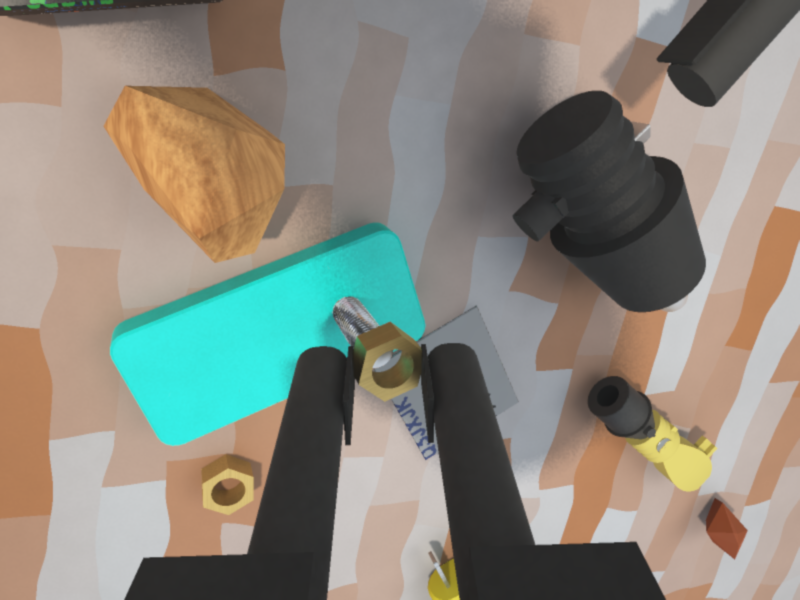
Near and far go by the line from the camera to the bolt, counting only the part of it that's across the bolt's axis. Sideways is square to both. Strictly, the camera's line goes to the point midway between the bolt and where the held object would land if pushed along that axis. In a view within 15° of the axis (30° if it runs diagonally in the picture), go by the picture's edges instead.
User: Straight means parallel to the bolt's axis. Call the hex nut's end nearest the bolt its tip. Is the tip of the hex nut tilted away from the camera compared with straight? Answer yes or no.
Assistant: no

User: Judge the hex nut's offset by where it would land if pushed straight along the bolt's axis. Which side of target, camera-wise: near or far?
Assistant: Near.

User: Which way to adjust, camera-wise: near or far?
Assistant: Far.

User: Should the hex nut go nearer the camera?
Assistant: No
